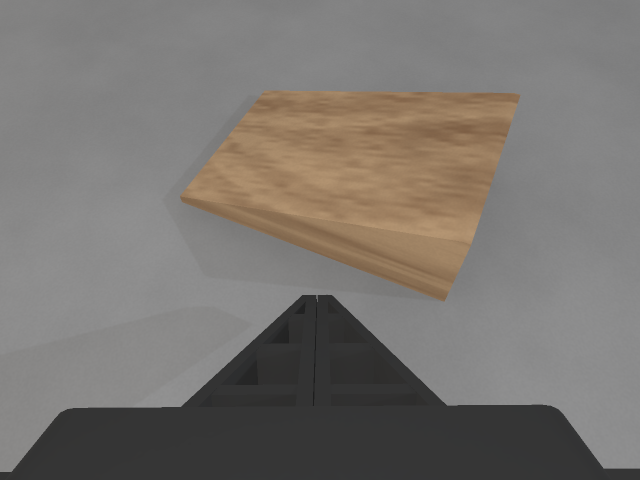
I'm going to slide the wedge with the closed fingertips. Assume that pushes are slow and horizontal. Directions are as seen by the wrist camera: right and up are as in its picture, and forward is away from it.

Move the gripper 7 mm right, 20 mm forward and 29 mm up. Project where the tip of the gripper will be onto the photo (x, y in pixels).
[340, 200]

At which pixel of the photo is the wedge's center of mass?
[376, 173]

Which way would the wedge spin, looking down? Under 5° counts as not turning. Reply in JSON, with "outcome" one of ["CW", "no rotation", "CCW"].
{"outcome": "CW"}
